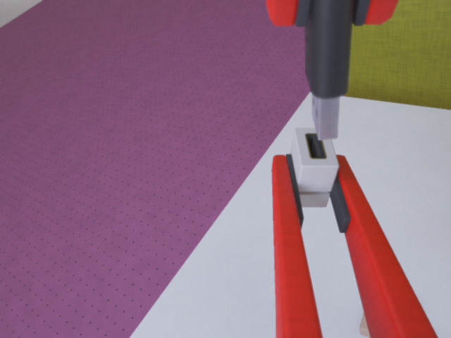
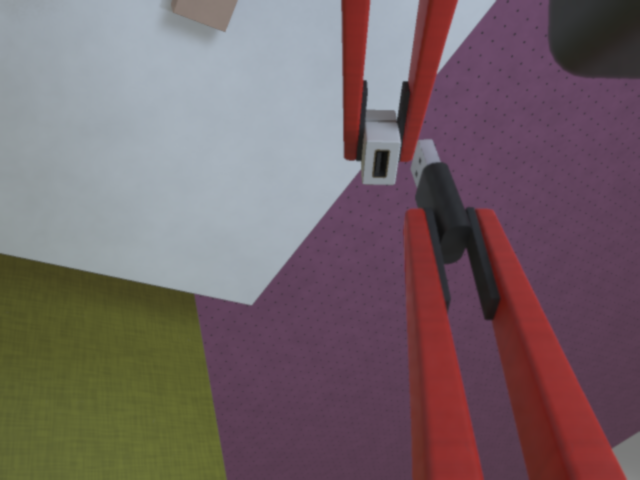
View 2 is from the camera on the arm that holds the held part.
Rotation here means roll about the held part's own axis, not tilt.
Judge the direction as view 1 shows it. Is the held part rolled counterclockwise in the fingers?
no

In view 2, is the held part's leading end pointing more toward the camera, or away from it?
away

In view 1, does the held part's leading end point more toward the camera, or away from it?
away
